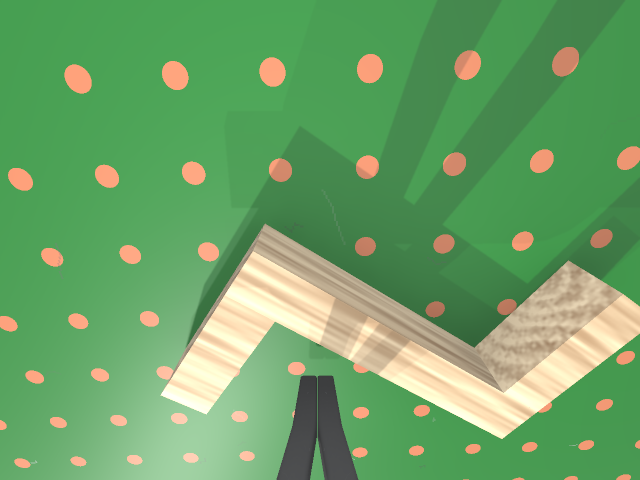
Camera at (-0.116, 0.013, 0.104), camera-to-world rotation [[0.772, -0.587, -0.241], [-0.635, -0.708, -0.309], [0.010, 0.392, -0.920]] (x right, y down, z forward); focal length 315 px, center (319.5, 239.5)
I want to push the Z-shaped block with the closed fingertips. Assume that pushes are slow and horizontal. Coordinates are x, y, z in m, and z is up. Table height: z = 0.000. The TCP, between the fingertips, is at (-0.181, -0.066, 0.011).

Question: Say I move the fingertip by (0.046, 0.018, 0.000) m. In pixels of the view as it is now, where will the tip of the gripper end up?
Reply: (387, 290)

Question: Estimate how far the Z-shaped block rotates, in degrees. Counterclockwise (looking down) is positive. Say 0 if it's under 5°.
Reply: -15
